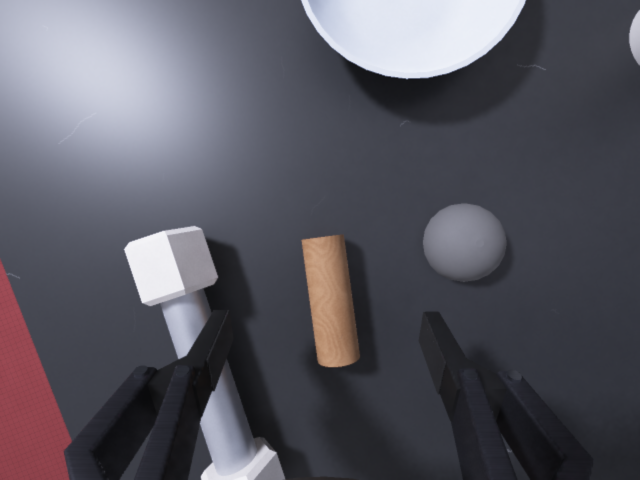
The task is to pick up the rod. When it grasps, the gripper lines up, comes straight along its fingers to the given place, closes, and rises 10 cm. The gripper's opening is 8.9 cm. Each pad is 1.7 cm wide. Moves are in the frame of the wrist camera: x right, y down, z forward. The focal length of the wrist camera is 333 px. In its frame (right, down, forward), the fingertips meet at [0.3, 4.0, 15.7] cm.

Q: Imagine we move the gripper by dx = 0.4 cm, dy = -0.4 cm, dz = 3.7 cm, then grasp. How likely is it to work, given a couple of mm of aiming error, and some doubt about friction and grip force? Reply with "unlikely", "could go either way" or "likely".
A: likely

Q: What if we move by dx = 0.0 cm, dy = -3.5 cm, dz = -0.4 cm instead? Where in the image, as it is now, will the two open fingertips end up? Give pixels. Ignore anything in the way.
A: [229, 250] and [423, 251]

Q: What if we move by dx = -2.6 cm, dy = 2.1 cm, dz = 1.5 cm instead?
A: [189, 357] and [362, 358]

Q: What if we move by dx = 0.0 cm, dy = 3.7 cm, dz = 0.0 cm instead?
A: [231, 402] and [420, 404]

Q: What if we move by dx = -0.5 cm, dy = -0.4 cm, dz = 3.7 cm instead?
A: [239, 300] and [392, 302]

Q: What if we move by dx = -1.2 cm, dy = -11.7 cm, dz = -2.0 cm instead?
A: [189, 53] and [406, 52]

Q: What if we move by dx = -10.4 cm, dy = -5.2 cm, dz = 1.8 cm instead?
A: [42, 216] and [210, 217]
